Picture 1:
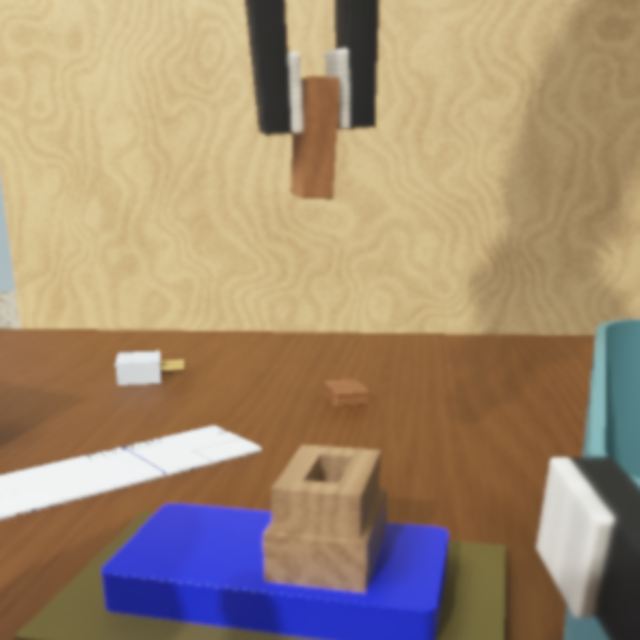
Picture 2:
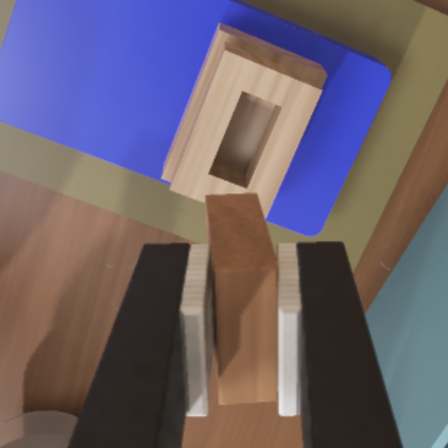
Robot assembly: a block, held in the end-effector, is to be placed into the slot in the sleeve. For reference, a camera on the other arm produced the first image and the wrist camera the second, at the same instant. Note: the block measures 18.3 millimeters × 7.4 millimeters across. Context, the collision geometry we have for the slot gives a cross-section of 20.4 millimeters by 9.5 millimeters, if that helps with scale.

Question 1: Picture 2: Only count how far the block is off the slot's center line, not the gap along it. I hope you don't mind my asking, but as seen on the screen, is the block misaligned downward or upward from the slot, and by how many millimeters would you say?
Upward, 2 mm

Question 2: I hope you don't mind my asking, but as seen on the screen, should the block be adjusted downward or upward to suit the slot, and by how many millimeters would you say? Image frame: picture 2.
Downward, 2 mm

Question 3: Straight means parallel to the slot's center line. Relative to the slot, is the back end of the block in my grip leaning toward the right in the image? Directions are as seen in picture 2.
Yes

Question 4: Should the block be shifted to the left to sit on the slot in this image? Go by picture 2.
No

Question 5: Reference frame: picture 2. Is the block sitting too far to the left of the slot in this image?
Yes

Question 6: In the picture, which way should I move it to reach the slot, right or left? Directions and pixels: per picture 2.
right

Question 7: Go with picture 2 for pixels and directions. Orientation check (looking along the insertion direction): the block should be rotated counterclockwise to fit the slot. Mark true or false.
False

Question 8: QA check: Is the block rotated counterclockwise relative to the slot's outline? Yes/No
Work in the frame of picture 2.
Yes
